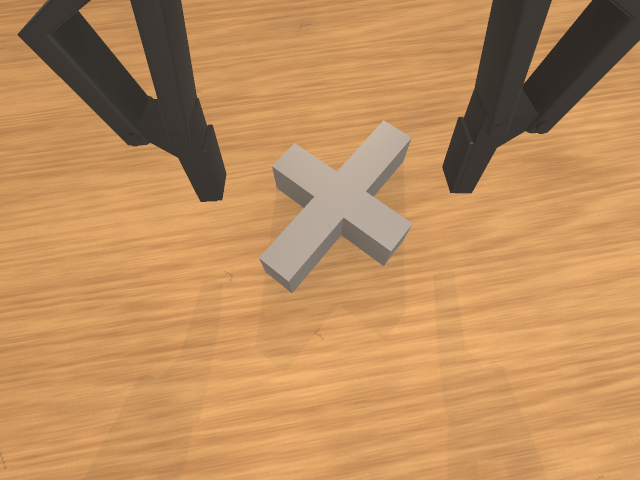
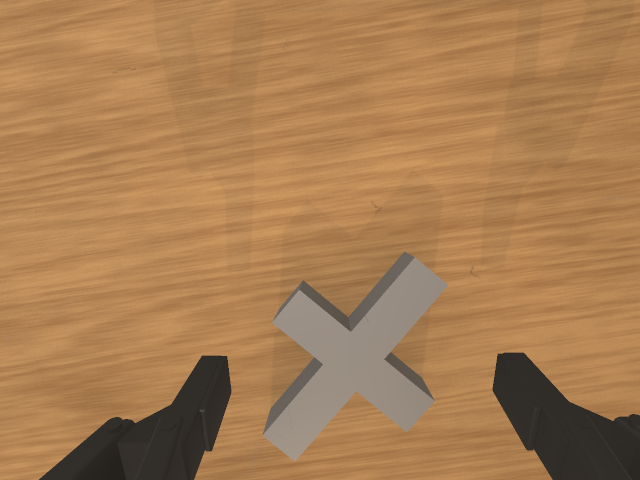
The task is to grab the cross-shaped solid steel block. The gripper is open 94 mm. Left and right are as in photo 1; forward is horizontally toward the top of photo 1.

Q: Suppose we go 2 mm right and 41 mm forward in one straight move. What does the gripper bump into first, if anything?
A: Nothing
